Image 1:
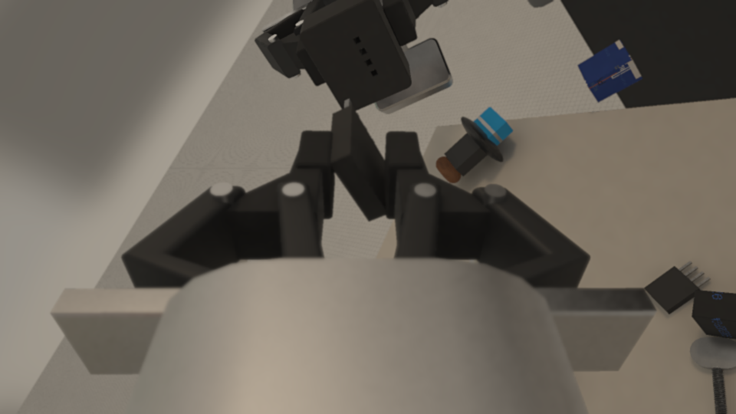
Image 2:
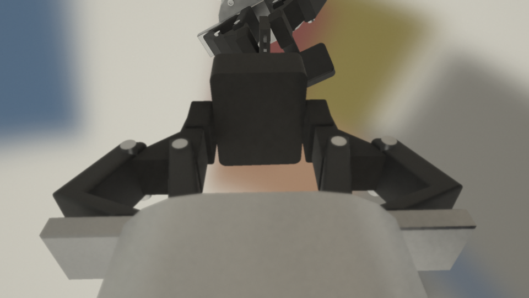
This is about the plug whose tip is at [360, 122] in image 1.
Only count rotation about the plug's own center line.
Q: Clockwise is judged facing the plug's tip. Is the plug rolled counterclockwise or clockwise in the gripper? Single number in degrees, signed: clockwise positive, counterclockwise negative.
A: 28
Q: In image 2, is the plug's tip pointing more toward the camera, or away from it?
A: toward
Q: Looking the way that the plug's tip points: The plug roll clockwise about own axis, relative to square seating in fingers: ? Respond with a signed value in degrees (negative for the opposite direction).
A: -28
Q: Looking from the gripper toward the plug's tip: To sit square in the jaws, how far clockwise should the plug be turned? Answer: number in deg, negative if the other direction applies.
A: 28
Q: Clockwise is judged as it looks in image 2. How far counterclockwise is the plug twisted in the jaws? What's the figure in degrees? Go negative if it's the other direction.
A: -28
